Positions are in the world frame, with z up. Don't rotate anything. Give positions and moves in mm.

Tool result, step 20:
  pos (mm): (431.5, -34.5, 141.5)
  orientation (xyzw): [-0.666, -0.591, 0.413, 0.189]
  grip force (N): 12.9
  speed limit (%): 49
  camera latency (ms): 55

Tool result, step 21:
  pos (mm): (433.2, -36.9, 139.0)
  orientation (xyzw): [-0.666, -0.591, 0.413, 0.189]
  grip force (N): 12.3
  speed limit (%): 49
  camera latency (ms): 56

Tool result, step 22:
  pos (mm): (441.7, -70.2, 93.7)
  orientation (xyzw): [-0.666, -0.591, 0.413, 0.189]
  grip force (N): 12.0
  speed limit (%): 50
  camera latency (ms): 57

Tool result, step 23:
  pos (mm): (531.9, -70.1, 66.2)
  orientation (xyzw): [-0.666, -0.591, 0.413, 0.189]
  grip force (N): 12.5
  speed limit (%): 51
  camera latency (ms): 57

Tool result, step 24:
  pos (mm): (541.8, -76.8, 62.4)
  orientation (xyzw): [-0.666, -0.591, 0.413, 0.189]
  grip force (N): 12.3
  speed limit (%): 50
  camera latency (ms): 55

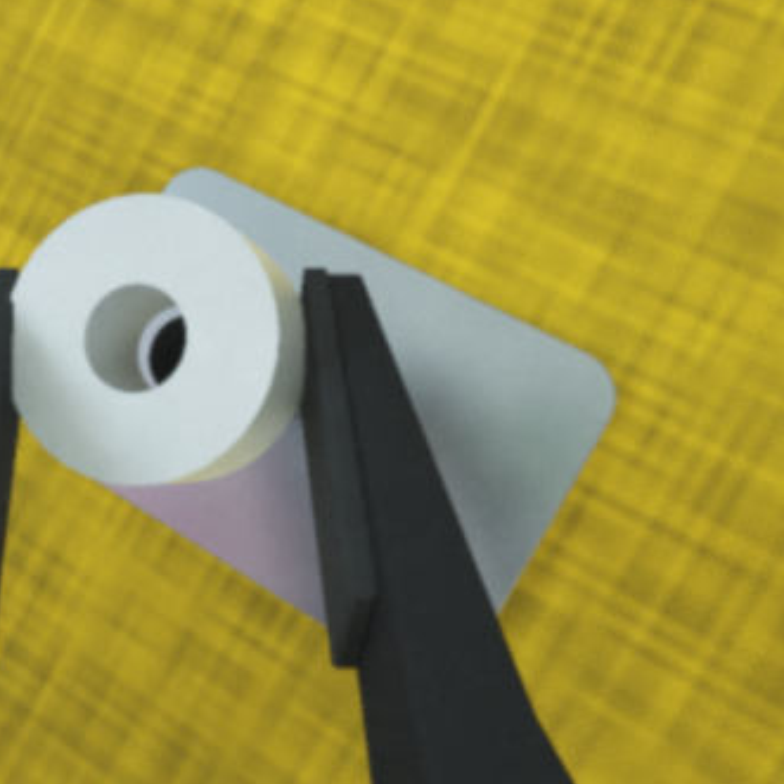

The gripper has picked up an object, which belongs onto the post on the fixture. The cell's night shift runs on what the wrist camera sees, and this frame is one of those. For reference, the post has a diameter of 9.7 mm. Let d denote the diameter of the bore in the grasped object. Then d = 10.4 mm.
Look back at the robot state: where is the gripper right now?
(541.8, -76.8, 62.4)
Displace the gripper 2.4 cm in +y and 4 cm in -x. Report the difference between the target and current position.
(-40.0, 24.0, 0.0)
